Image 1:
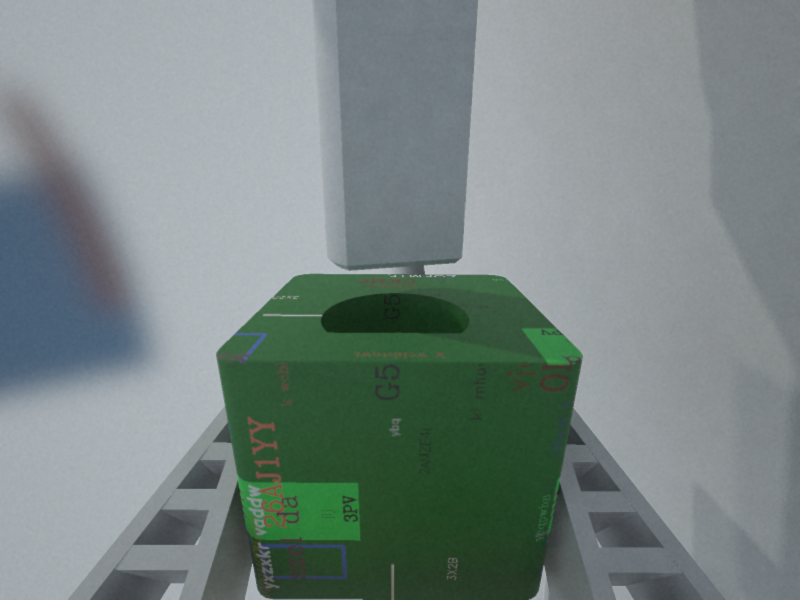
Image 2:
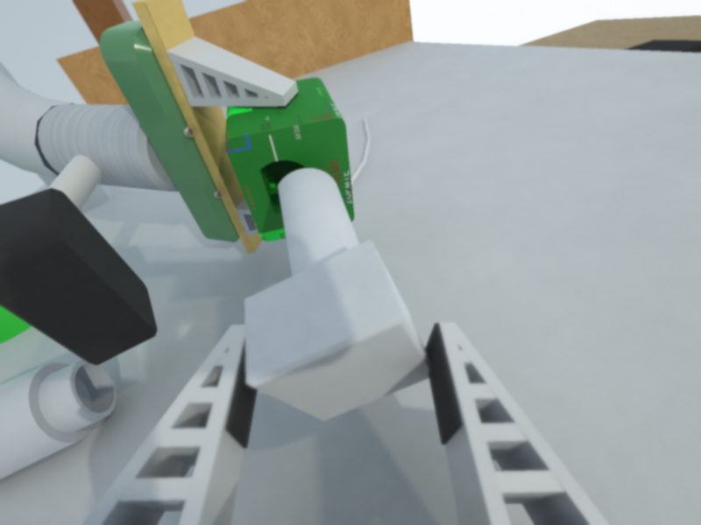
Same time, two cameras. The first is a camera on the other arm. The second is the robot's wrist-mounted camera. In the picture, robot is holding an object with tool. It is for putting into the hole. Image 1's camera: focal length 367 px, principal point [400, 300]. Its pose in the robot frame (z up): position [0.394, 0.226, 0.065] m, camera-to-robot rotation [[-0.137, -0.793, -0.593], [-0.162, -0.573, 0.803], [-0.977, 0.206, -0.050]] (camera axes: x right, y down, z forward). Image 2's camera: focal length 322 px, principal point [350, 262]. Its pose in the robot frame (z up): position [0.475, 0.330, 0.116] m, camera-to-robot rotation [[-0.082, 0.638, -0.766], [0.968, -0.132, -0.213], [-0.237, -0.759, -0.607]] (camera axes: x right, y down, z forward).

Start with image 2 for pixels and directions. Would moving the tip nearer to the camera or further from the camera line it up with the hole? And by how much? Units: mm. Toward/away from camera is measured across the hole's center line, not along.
further, 0.4 mm

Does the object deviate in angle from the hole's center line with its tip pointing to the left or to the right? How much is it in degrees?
0°

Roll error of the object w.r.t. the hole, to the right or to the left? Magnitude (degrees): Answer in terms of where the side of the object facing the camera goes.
left, 18°

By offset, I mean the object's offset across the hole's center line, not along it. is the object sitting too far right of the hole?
yes

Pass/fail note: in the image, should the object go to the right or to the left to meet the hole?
To the left

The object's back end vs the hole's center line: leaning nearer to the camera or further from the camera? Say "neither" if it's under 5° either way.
neither
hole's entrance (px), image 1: [395, 315]
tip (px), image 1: [394, 259]
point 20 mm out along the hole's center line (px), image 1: [395, 201]
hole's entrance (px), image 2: [284, 188]
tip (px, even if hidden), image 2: [307, 195]
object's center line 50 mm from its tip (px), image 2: [330, 287]
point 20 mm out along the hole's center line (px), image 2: [290, 217]
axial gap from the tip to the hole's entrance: 8.4 mm
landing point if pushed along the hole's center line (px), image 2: [304, 184]
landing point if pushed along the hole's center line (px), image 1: [394, 300]

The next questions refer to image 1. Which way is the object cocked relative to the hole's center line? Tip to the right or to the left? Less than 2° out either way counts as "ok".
ok
